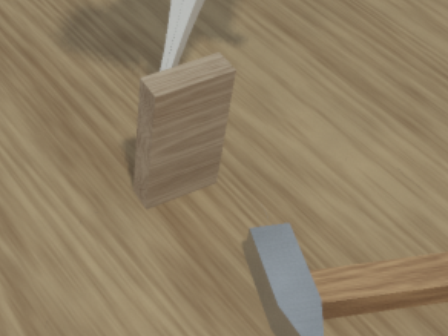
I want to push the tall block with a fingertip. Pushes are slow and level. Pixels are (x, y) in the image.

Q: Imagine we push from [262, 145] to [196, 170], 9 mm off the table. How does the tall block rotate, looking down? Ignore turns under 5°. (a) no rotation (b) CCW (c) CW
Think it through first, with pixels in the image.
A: In the image, it goes mostly left.
The center of mass is at [181, 134]. Projected to the push's height, it's at [176, 178].
The push's line passes through the center of mass.
Pushing left, through the center of mass, slides it with almost no turn.
Answer: a
